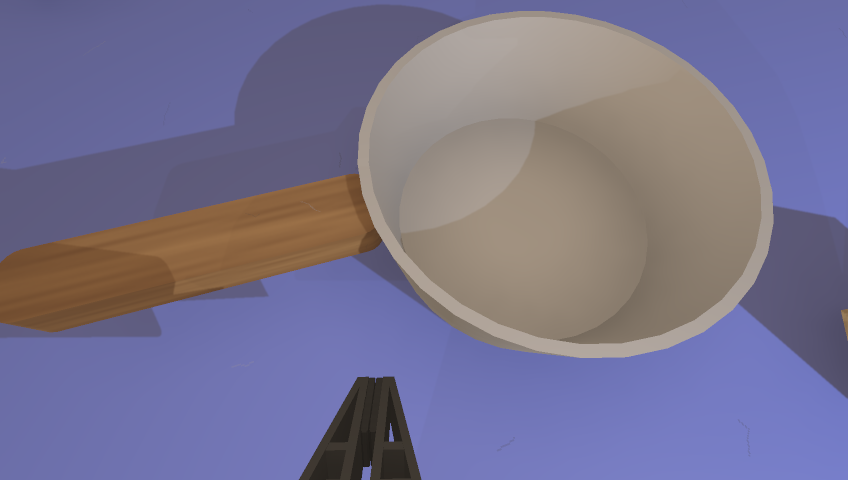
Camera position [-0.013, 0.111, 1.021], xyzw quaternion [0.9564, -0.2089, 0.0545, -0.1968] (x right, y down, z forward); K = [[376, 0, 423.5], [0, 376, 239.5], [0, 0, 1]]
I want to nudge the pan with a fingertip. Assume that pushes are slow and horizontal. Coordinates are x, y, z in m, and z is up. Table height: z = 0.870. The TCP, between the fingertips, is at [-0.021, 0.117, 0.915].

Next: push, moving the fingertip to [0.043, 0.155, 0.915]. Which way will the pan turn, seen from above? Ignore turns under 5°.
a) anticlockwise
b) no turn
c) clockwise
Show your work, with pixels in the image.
The push goes from [376, 393] to [513, 191].
In the image, it goes mostly up.
The center of mass is at [515, 201]. Projected to the push's height, it's at [533, 165].
The push's line passes through the center of mass.
Pushing up, through the center of mass, slides it with almost no turn.
Answer: b
